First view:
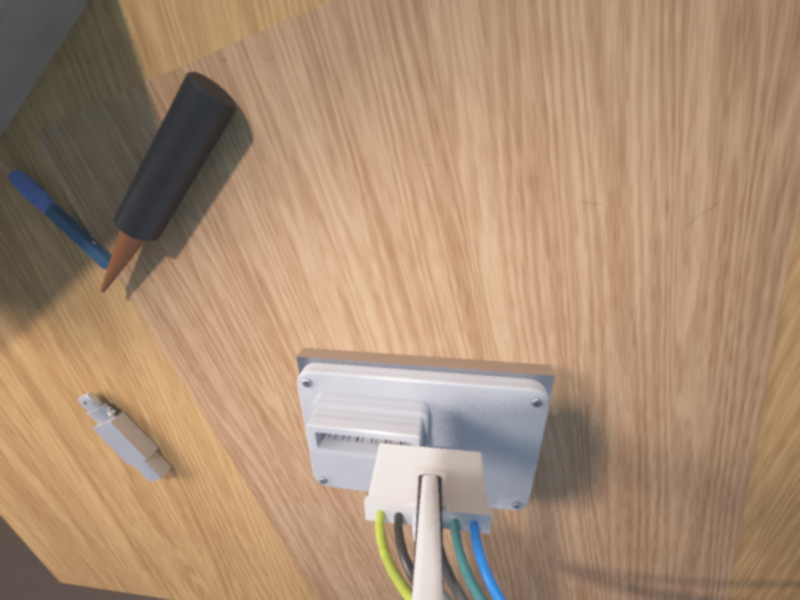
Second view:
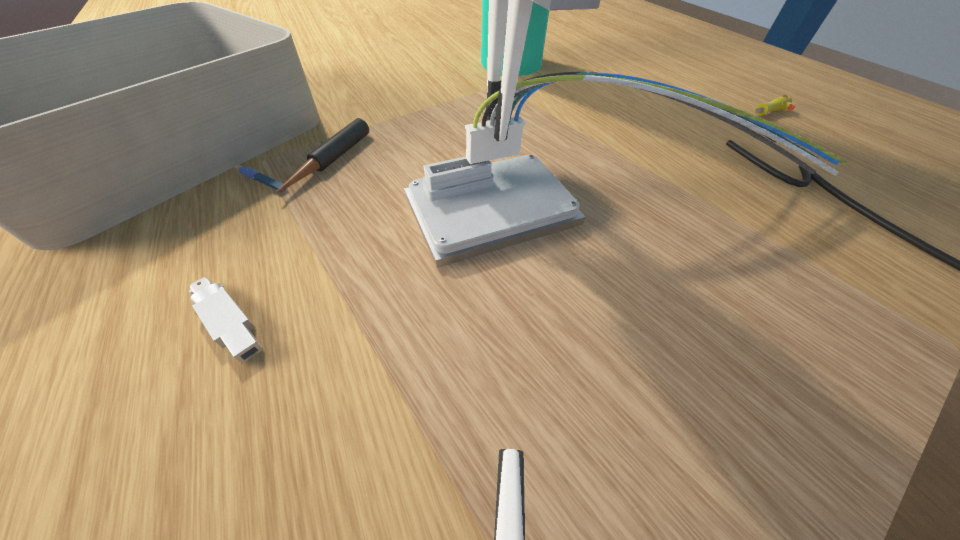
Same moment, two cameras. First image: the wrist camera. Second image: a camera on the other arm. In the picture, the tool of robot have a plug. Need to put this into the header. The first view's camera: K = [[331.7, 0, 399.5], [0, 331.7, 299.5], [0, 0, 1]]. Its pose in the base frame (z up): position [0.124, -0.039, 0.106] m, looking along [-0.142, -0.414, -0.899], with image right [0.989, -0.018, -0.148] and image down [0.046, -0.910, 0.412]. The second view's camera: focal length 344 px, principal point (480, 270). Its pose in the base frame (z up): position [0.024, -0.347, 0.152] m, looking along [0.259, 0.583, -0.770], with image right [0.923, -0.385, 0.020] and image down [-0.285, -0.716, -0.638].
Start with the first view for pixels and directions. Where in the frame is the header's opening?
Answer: (362, 445)
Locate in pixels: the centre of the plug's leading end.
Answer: (429, 455)
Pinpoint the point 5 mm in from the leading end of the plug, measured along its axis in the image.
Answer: (429, 466)
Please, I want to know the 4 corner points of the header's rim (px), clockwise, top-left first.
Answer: (314, 431), (411, 442), (411, 458), (317, 448)
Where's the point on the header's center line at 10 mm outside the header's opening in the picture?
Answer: (356, 466)
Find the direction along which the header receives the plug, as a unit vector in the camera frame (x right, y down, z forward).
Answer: [0.15, -0.41, 0.90]
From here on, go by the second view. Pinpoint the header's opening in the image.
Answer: (457, 164)
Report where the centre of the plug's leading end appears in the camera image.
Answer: (493, 156)
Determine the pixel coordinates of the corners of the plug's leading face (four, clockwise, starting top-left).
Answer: (465, 157), (514, 148), (519, 154), (470, 164)
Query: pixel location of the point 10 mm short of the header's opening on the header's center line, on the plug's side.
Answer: (457, 151)
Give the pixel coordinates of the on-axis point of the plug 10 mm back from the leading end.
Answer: (494, 143)
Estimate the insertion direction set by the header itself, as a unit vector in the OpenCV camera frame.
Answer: [-0.02, 0.64, 0.77]
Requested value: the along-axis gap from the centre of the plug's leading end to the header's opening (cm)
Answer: 0.1 cm
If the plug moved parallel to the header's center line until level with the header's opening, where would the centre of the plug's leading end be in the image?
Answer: (493, 157)
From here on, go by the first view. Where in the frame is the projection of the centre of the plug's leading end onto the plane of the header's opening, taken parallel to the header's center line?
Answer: (429, 453)
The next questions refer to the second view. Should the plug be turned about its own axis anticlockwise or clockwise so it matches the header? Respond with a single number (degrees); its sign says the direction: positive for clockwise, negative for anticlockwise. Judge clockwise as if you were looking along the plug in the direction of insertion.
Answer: 0
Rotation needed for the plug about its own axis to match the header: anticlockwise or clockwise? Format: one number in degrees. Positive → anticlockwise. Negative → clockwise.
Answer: 0
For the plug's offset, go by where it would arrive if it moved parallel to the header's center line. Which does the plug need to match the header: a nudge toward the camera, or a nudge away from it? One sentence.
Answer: It needs a nudge toward the camera.
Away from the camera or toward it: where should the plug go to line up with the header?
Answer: Toward it
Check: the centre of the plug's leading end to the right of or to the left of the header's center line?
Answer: Right
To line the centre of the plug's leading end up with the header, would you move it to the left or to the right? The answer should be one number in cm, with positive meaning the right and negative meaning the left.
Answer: -2.5
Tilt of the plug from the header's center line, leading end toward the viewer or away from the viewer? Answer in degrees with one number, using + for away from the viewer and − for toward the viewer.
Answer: -1
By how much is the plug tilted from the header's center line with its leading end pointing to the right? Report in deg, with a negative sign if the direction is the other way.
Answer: -1
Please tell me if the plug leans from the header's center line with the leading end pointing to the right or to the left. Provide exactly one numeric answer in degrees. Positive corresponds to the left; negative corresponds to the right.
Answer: 1
